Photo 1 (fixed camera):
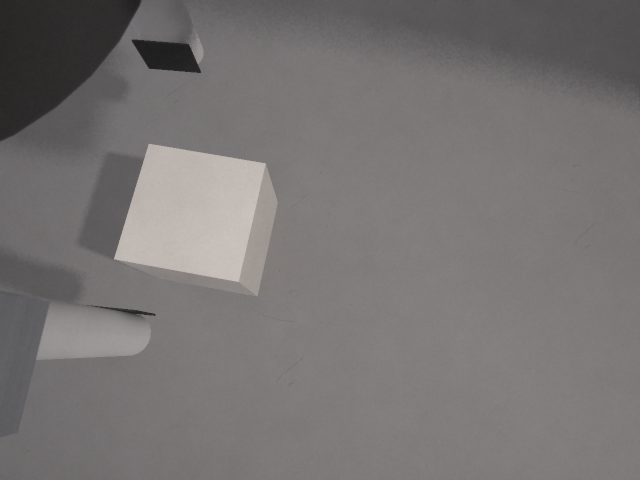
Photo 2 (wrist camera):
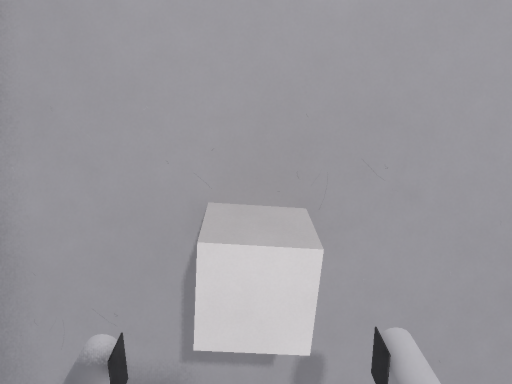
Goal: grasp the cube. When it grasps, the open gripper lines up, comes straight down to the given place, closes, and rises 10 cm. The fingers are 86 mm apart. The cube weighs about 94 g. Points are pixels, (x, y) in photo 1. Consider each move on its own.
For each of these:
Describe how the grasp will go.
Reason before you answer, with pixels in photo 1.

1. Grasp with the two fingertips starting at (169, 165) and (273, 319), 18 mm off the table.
Way in: clear.
The fingers overlap it by 30 mm from their tips.
Width at the pads: 66 mm
Once gripped, the pads press on it head-on.
Weight: about 94 g
Center of mass: (207, 226), 1 mm horizontally from the middle of where it's gripped
The pads can hold that.
Answer: It's held firmly, and lifts cleanly.

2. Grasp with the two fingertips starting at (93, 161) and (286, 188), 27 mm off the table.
Way in: clear.
The fingers overlap it by 20 mm from their tips.
Width at the pads: 47 mm
Once gripped, the pads press on it head-on.
Weight: about 94 g
Center of mass: (207, 226), 20 mm horizontally from the middle of where it's gripped
The pads can hold that.
Answer: It's held firmly, and lifts cleanly.
